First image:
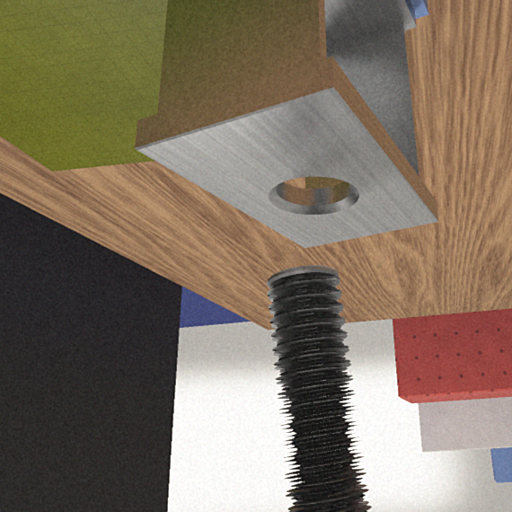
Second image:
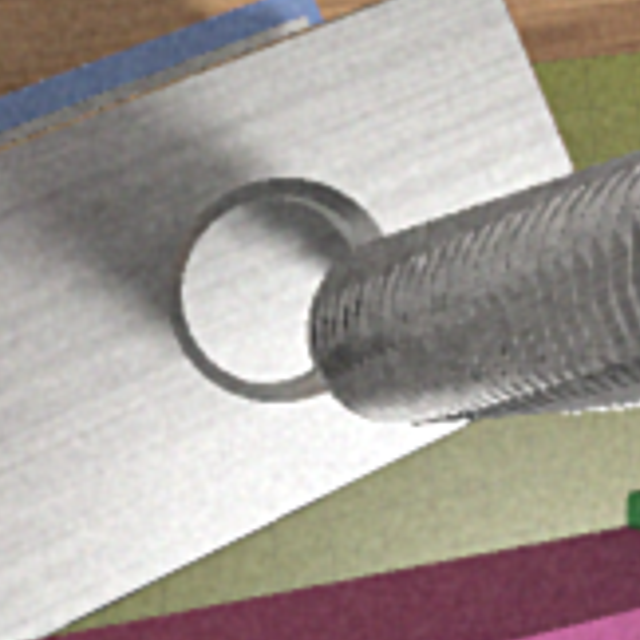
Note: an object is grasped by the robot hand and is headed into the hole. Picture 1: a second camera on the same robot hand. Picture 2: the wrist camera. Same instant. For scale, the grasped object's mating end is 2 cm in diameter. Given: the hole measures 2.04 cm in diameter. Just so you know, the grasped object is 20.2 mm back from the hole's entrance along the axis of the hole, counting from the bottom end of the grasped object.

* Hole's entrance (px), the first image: (314, 197)
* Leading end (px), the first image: (302, 276)
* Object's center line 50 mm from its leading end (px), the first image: (325, 478)
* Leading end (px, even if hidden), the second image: (399, 330)
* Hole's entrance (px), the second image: (285, 290)
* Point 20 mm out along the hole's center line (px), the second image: (337, 292)
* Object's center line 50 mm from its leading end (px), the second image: (582, 293)
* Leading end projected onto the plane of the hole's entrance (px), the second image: (342, 325)
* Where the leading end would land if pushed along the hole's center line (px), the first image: (301, 207)

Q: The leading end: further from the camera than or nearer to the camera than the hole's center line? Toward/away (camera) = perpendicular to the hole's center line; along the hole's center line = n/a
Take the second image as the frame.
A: Further

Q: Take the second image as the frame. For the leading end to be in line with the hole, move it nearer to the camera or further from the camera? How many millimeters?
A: Nearer, 6.6 mm

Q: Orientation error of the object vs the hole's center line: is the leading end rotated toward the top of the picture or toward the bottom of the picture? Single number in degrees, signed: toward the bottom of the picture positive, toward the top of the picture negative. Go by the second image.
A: 5

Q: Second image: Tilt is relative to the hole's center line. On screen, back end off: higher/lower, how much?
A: Higher, 5°

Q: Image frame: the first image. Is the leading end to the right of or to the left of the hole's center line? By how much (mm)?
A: Left, 3.5 mm

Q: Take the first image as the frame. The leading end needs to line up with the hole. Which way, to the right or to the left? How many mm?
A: Right, 3.5 mm
